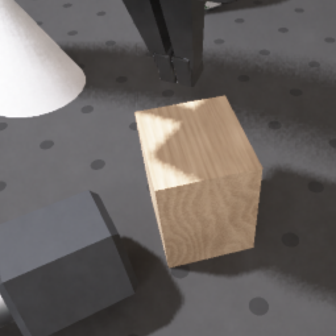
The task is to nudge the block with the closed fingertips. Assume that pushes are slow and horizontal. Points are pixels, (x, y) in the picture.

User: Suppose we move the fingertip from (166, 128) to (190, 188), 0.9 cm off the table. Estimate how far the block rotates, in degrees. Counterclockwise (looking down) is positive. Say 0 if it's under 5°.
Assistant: 0
